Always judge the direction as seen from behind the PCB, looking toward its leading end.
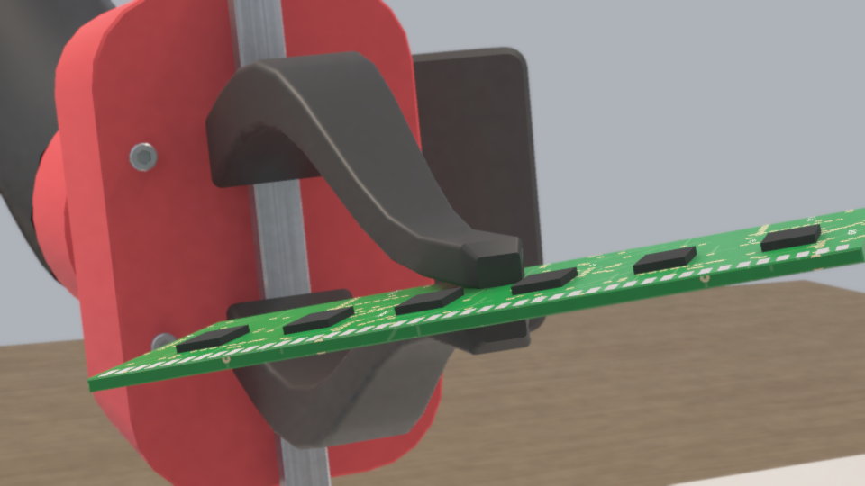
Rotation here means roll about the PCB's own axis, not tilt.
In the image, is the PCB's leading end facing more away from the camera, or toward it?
Toward

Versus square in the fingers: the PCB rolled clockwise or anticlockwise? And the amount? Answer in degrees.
7 degrees clockwise

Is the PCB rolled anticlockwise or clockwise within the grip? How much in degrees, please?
7 degrees clockwise
